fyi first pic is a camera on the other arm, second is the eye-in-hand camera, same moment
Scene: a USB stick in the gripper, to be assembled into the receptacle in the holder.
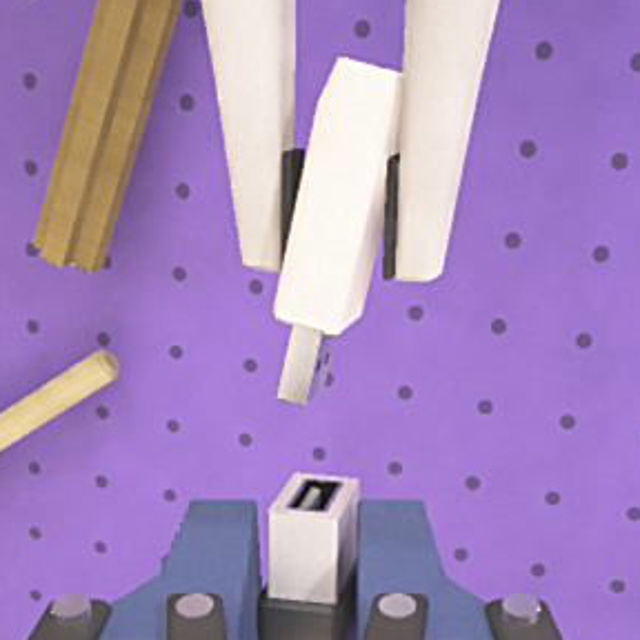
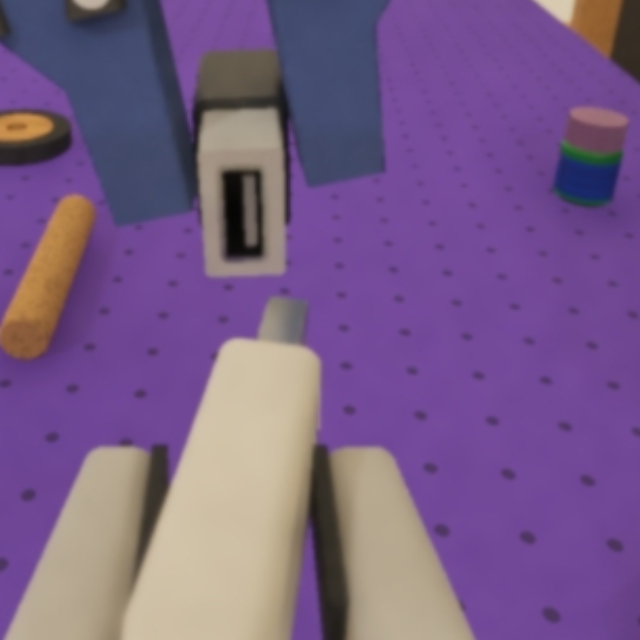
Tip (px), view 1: [300, 393]
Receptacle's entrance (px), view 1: [315, 495]
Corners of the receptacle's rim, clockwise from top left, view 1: [308, 479], [339, 482], [323, 511], [289, 508]
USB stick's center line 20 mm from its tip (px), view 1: [330, 263]
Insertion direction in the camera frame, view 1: [-0.04, 0.93, 0.37]
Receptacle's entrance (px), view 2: [243, 214]
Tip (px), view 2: [287, 340]
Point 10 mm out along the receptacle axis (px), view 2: [243, 257]
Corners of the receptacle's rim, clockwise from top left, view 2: [221, 170], [261, 168], [264, 257], [225, 258]
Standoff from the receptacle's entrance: 12.4 mm
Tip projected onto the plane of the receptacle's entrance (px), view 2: [282, 280]
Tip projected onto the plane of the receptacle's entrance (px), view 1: [299, 471]
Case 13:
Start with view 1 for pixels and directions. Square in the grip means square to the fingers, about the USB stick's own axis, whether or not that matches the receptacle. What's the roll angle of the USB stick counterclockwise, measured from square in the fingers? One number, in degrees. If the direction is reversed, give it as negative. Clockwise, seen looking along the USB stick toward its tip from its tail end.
0
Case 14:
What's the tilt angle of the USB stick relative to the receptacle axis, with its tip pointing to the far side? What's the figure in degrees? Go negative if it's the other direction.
+2
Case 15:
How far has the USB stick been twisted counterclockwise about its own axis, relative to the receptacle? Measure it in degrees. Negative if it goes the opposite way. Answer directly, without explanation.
-2
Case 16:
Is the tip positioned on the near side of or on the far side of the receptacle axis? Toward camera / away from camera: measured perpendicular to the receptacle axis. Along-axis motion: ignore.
Far side
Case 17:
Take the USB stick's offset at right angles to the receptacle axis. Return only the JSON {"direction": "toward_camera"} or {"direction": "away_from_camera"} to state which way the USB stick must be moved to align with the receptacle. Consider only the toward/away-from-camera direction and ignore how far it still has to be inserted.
{"direction": "toward_camera"}
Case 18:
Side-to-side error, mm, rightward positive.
-2.5 mm
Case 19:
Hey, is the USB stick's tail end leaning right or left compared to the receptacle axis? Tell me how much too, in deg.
12° right
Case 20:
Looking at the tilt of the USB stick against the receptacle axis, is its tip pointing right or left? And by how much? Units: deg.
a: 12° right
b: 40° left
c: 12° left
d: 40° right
c
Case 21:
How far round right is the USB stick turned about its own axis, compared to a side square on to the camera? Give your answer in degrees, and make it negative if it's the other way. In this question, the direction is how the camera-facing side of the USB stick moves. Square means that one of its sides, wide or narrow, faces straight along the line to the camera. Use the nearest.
-11
